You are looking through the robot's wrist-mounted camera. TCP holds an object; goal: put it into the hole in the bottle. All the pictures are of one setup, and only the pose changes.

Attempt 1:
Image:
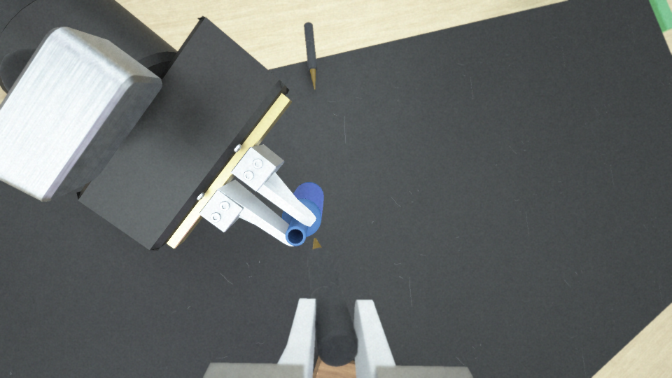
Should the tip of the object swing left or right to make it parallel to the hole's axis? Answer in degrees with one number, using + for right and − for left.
7.2
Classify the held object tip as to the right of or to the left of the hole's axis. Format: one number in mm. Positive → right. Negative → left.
11
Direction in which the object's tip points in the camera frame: [-0.14, -0.19, 0.97]

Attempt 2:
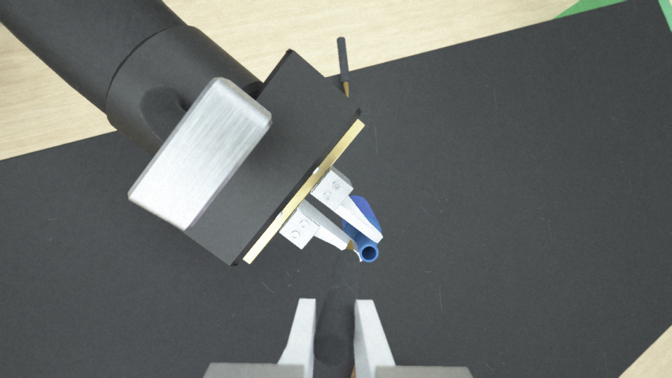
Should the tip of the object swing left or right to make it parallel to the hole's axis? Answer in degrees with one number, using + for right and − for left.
-6.8
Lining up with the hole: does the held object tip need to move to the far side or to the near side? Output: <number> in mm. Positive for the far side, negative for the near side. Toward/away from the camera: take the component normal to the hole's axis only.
13
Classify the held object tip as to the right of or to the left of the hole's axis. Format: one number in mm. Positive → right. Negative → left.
-8
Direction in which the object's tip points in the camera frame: [0.11, -0.17, 0.98]

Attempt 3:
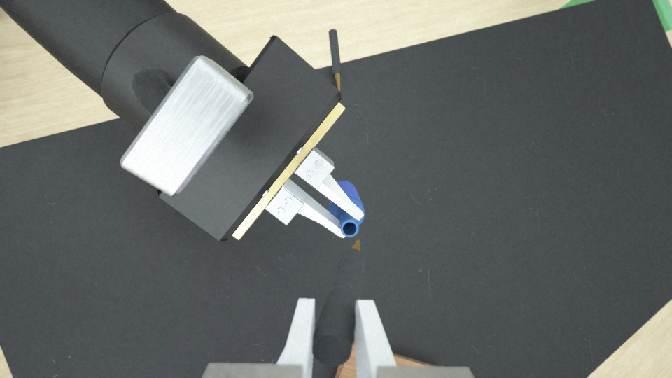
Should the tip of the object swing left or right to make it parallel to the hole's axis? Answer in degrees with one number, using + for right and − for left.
-9.7
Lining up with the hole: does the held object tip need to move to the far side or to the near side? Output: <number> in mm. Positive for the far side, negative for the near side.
0
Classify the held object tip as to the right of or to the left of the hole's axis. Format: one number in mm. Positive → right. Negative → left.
3
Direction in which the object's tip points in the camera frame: [0.16, -0.18, 0.97]

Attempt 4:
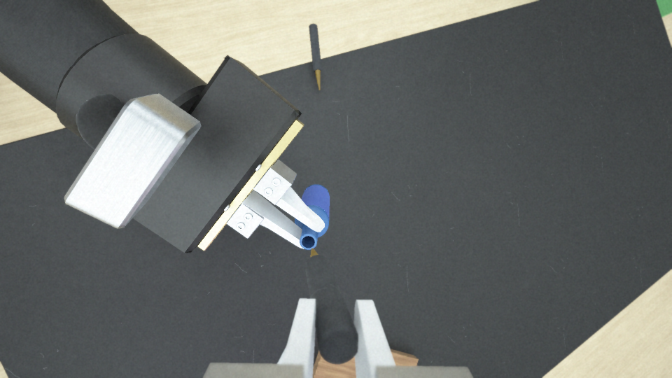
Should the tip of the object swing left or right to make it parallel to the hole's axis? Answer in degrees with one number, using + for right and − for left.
7.1
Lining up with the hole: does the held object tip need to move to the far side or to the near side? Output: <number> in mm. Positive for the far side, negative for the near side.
9
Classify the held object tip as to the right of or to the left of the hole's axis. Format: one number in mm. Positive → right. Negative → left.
3
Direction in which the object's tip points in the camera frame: [-0.16, -0.11, 0.98]

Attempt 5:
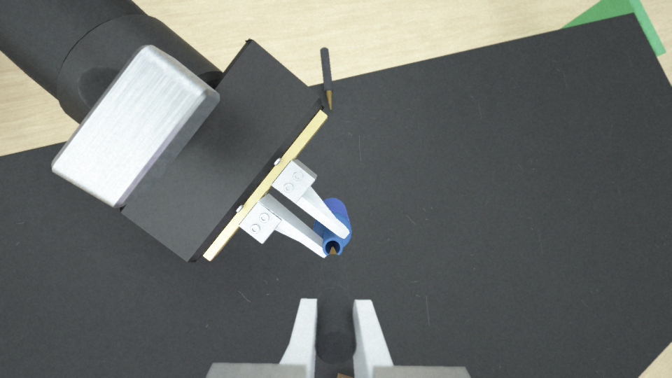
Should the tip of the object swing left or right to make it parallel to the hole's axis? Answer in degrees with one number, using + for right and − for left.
0.1
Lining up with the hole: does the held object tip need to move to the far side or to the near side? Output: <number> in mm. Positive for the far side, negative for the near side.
0
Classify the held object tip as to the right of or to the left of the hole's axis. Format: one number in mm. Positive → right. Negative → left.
0
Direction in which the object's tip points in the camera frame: [-0.02, -0.12, 0.99]

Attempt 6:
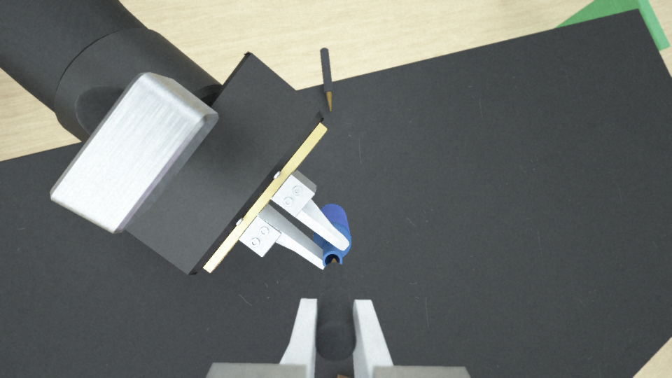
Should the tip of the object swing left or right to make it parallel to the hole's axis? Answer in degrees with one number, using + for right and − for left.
-0.2
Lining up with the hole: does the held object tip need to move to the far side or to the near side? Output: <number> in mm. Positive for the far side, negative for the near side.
2
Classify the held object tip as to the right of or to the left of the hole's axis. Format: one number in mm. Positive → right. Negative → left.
1
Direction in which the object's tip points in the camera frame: [-0.01, -0.02, 1.00]

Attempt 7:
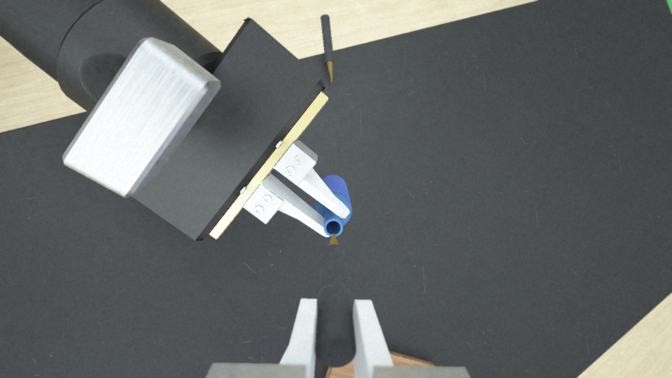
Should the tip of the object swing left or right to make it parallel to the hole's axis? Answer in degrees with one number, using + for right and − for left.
0.0
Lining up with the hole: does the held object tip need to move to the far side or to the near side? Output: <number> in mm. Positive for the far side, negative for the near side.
0
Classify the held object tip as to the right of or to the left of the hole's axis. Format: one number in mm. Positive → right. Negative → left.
0
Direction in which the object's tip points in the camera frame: [-0.01, -0.22, 0.98]

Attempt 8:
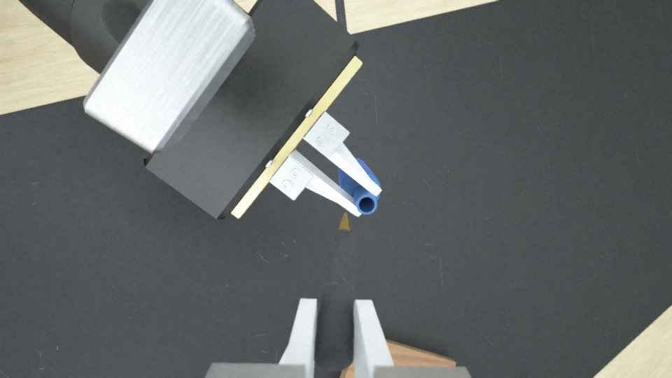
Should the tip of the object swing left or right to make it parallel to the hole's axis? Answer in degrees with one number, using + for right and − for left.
-7.5
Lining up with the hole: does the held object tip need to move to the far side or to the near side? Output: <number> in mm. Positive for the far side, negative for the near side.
-1
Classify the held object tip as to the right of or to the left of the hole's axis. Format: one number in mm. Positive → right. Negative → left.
-12
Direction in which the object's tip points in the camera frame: [0.07, -0.39, 0.92]
